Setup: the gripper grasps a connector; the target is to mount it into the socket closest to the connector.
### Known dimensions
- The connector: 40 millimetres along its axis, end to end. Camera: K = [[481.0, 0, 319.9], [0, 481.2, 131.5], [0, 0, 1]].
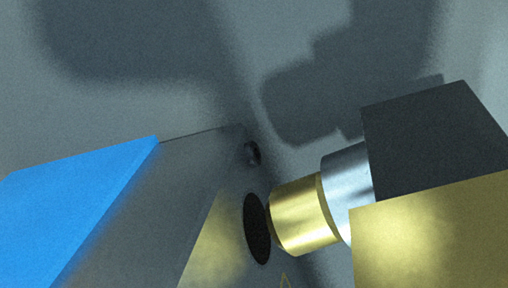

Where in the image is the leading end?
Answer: (277, 224)
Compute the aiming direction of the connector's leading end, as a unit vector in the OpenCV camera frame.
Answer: [-0.91, 0.35, 0.24]
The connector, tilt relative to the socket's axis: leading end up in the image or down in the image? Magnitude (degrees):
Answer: 7° down
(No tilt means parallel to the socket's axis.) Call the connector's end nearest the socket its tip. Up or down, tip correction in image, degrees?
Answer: Up 7°
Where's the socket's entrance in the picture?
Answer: (257, 228)
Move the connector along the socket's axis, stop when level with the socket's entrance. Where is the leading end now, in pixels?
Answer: (257, 228)
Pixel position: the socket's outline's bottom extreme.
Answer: (264, 264)
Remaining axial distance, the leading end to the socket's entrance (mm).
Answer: 4.3 mm
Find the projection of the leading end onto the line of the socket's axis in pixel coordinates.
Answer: (277, 223)
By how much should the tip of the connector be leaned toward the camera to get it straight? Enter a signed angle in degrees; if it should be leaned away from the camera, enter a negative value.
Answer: 4°
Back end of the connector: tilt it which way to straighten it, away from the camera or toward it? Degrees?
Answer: Away from the camera, 4°
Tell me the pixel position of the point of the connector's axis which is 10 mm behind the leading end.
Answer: (322, 208)
